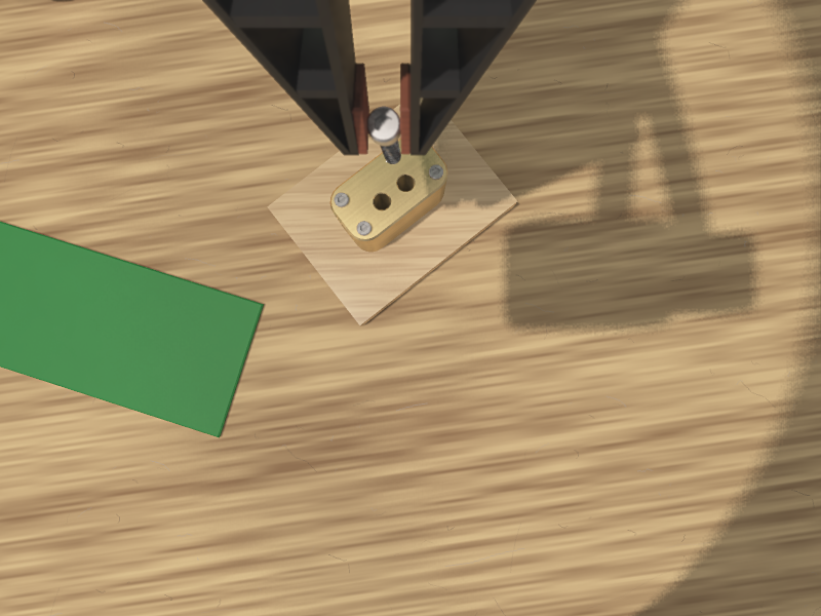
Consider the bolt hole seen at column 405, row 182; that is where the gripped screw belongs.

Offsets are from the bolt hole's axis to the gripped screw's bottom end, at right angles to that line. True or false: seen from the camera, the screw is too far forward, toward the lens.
True
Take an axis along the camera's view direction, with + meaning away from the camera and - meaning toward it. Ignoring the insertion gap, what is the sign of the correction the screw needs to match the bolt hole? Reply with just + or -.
+
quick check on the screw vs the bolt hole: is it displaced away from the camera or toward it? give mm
toward the camera, 5.6 mm
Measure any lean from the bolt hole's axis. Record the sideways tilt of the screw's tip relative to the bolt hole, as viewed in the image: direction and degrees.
Right, 1.9°
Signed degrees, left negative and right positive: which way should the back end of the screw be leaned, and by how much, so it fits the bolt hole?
+1.9°
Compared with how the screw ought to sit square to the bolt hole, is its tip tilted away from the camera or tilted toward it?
Away from the camera
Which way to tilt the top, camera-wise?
Away from the camera.
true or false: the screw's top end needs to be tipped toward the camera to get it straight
false
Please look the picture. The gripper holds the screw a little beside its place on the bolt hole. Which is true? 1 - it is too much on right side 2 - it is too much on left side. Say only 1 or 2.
2
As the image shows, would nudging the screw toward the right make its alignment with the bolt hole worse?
No
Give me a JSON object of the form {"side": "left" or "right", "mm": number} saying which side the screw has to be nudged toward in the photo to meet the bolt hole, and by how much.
{"side": "right", "mm": 3.4}
